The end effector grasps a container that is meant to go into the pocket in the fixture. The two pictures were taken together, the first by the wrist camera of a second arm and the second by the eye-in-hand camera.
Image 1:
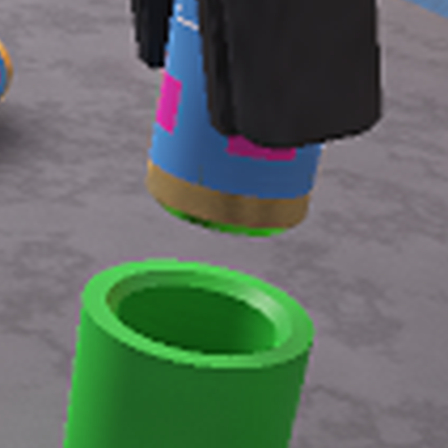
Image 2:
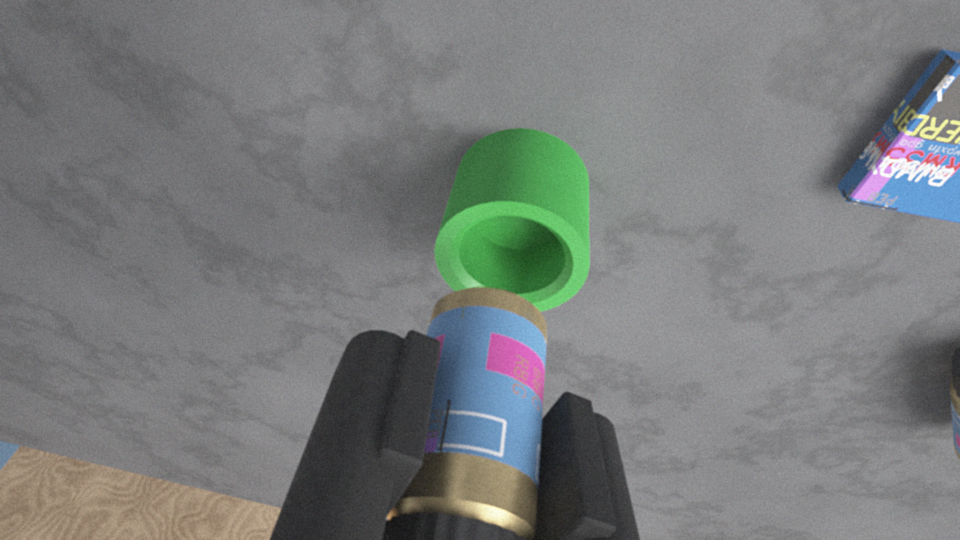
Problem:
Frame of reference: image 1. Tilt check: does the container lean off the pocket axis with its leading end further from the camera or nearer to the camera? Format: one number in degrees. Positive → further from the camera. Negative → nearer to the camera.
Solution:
-3.0
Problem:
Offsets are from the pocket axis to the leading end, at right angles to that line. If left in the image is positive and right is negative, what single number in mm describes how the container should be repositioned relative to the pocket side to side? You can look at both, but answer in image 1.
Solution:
+1.2 mm
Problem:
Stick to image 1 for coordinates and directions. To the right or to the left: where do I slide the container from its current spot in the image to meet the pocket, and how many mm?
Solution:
To the left, 1.2 mm
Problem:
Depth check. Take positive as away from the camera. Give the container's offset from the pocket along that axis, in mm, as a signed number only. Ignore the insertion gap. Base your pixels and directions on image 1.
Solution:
-2.7
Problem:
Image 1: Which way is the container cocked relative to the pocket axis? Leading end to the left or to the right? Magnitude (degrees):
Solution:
1.6 degrees left
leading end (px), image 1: (224, 210)
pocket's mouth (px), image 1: (199, 310)
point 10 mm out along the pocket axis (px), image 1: (208, 253)
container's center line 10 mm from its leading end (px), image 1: (235, 148)
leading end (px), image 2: (489, 317)
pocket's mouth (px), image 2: (510, 263)
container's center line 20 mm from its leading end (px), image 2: (477, 400)
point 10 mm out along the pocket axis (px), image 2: (505, 293)
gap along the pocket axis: 18.7 mm
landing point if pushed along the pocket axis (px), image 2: (499, 258)
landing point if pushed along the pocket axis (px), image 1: (205, 318)
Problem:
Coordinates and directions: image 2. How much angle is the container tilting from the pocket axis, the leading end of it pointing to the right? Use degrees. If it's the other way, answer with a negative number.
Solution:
-1.0
